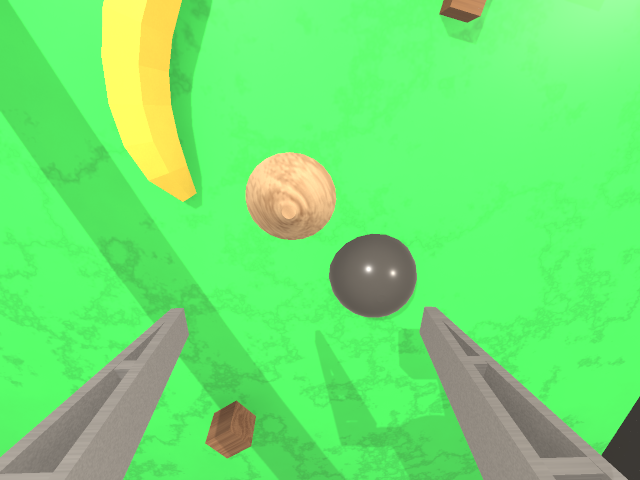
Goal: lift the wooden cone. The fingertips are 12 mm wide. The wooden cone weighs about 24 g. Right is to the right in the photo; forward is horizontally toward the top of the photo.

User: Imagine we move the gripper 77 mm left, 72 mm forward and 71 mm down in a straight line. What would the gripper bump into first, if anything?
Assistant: Nothing
